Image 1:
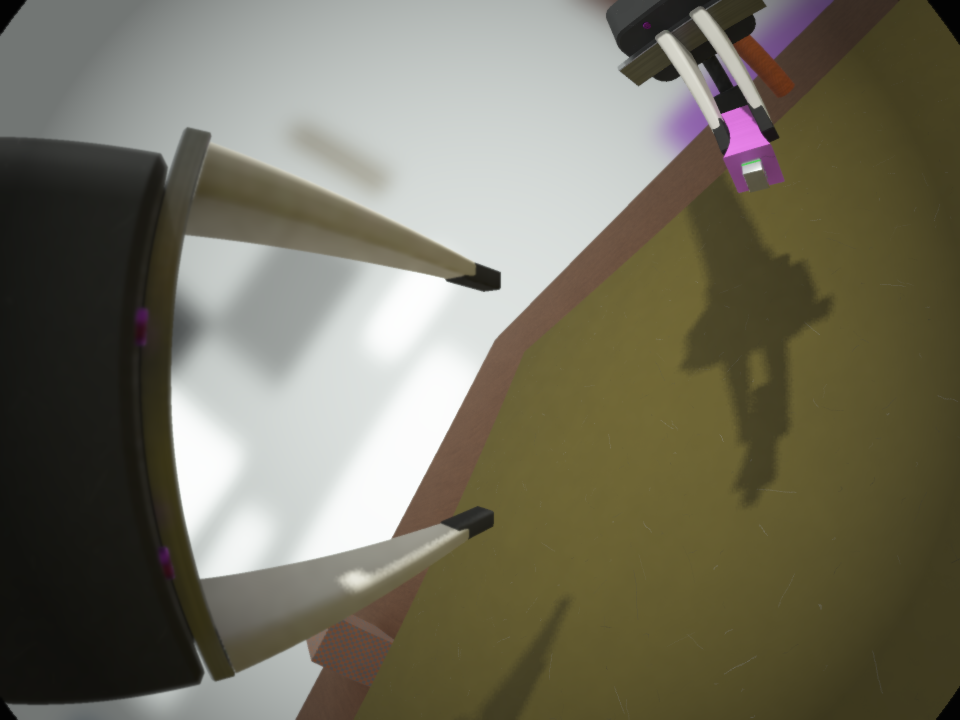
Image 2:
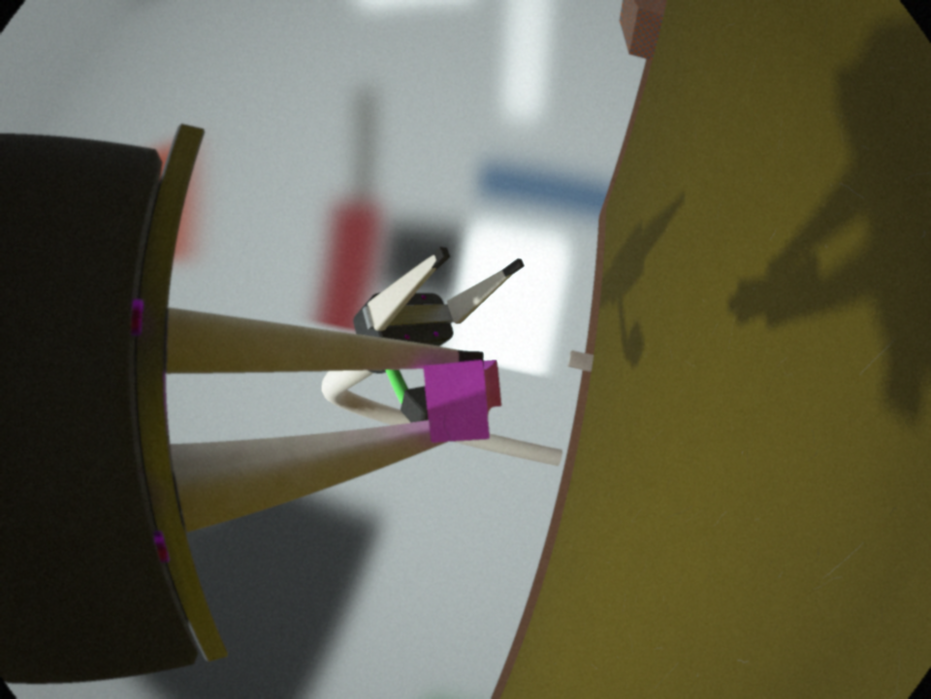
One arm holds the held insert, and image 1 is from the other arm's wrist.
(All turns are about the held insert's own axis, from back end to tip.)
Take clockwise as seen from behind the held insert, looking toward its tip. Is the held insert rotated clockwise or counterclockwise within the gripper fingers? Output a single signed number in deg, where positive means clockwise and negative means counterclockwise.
-7.3
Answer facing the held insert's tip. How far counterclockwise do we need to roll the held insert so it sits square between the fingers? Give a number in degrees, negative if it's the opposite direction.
7.3
